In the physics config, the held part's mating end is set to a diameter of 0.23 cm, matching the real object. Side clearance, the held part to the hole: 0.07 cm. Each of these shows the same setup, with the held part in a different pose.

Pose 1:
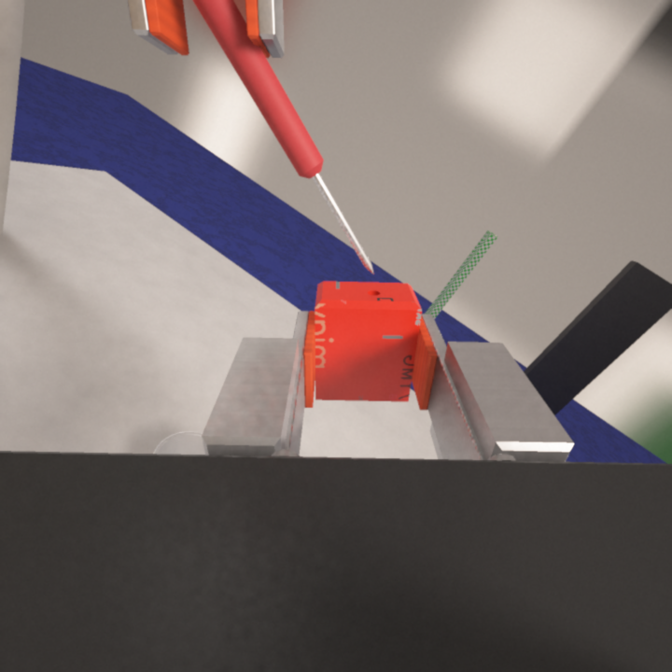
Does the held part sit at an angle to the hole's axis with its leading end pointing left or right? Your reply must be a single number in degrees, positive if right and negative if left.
32.2
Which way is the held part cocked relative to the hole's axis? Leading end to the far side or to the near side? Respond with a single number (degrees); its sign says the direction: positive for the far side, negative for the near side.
4.5
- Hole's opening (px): (373, 293)
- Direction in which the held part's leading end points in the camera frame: [0.52, 0.74, 0.43]

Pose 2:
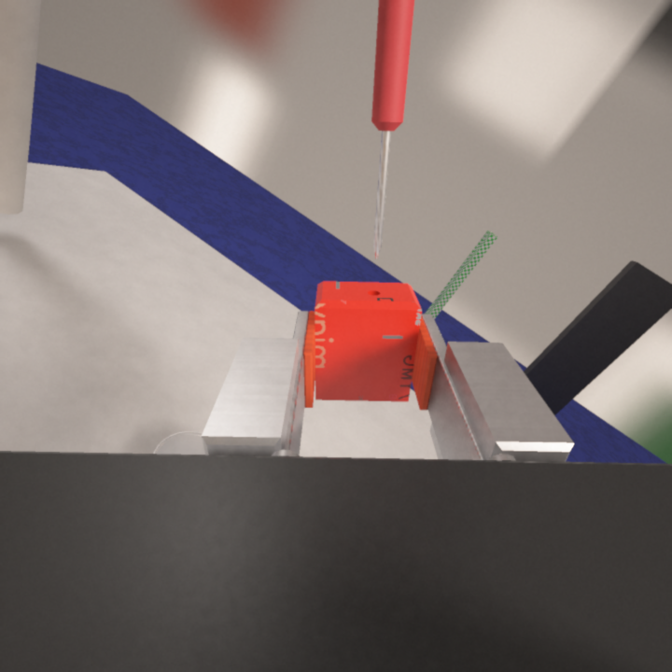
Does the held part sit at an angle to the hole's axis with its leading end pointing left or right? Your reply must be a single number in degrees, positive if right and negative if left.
0.0
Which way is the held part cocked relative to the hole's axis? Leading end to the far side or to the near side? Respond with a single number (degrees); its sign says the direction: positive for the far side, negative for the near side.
0.0
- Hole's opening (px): (373, 293)
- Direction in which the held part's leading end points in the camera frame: [-0.02, 0.87, 0.49]

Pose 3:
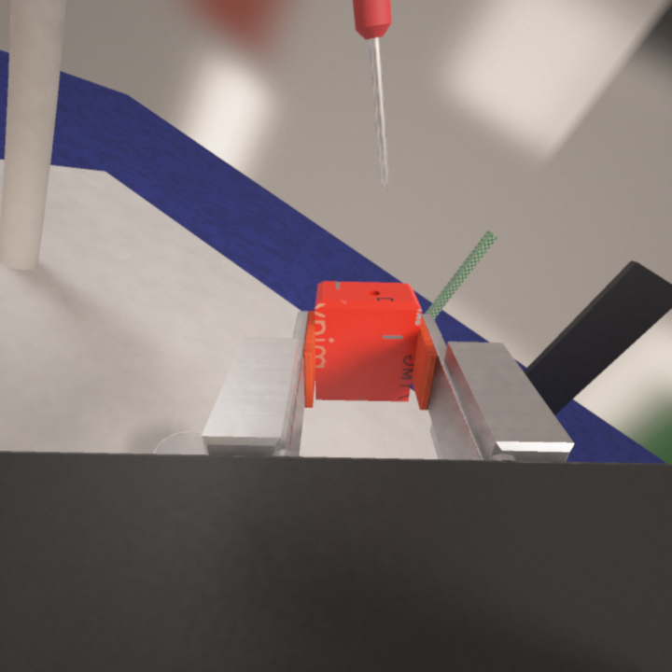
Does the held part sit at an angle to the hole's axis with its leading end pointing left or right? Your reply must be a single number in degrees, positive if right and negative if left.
9.2
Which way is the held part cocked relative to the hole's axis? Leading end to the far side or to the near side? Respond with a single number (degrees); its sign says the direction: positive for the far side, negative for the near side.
8.3
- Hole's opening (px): (373, 293)
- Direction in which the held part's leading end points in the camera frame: [0.15, 0.79, 0.59]

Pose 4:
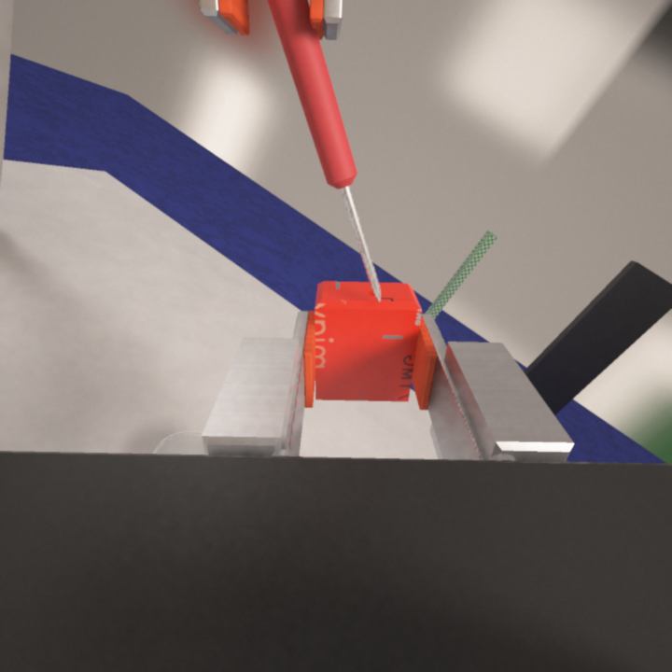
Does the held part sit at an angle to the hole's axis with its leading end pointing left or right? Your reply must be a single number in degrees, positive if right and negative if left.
19.8
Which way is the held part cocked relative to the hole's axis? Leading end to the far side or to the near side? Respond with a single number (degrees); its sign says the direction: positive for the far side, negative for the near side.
2.7
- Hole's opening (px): (373, 293)
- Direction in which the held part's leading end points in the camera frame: [0.32, 0.82, 0.47]

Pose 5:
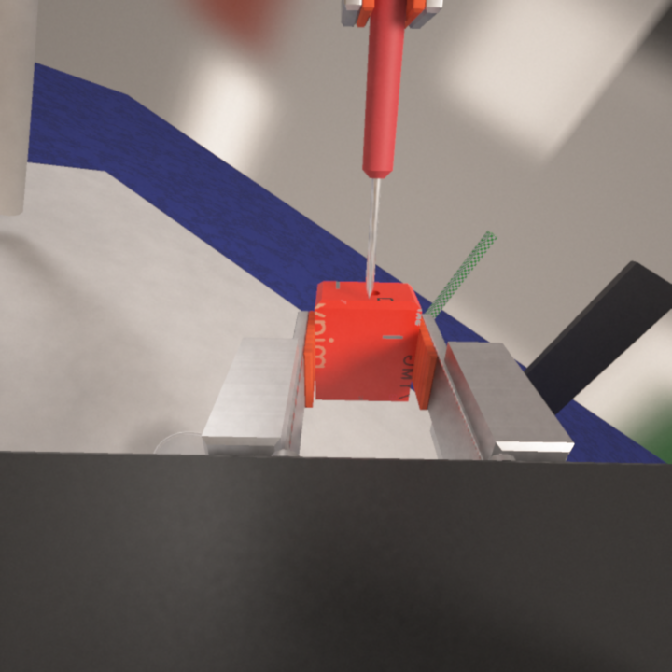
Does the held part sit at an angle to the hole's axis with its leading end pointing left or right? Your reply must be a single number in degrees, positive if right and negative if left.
0.2
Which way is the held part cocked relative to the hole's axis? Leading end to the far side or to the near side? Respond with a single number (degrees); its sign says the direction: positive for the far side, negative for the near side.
-2.9
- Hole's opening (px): (373, 293)
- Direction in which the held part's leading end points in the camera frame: [-0.02, 0.89, 0.45]

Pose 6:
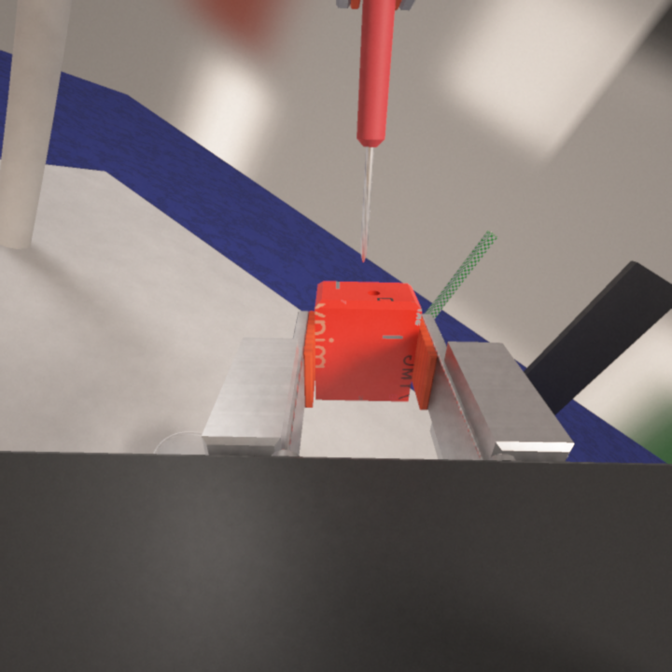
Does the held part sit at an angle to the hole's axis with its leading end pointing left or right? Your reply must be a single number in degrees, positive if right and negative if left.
0.0
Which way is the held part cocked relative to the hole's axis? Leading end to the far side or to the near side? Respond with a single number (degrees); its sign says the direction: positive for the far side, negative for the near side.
0.0
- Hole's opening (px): (373, 293)
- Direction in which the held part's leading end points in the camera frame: [-0.02, 0.87, 0.49]
